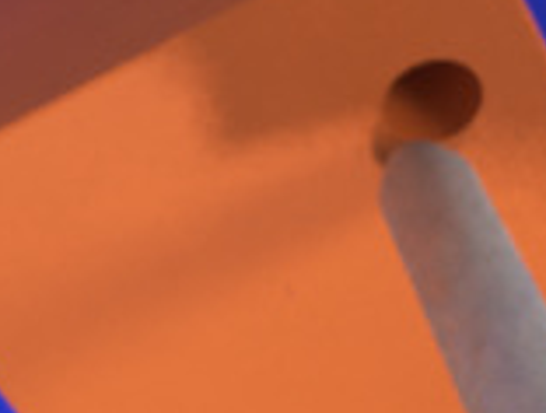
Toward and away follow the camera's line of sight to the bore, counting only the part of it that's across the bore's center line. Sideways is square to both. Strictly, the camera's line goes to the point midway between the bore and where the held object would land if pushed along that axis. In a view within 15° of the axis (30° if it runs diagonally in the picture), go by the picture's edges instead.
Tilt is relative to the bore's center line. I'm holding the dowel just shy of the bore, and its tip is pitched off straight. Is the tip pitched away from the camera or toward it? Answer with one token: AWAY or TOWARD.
AWAY
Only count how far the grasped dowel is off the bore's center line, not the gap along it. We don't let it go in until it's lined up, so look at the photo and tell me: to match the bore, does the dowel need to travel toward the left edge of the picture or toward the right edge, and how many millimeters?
Toward the right edge, 3 mm
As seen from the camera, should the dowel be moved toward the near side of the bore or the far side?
near
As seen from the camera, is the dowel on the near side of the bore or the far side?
far
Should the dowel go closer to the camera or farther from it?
Closer
